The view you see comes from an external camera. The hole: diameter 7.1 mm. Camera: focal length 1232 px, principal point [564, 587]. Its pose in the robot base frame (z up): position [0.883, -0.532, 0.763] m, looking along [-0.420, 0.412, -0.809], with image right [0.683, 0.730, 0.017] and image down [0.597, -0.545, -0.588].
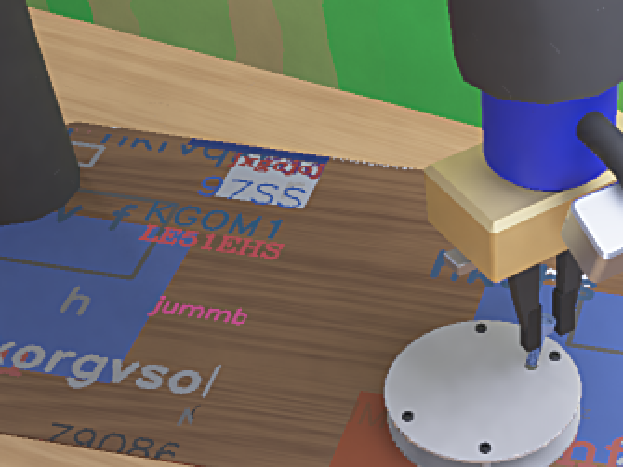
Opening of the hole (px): [531, 365]
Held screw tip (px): [531, 362]
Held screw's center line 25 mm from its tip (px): [543, 325]
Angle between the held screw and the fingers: 15°
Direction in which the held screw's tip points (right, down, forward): [-0.26, 0.63, 0.73]
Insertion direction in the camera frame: [-0.02, 0.59, 0.81]
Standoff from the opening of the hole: 2.3 mm
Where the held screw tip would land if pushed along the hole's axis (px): [531, 365]
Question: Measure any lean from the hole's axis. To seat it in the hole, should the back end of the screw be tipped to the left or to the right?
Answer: left
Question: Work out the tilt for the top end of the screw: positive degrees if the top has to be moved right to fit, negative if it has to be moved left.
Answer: -14°
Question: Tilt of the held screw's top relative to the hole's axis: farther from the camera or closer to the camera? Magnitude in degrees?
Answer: Farther, 4°
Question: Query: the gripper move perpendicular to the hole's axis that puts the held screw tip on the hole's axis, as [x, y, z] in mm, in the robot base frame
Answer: [0.0, -0.2, 0.0]
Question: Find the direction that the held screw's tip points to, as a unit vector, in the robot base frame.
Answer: [-0.11, -0.23, -0.97]
